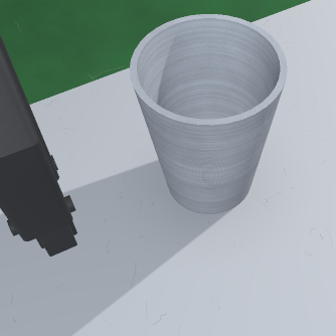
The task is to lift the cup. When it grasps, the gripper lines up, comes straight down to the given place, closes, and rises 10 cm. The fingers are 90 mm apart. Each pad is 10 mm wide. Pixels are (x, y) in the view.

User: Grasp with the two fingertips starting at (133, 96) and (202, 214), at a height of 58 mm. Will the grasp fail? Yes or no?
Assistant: Yes
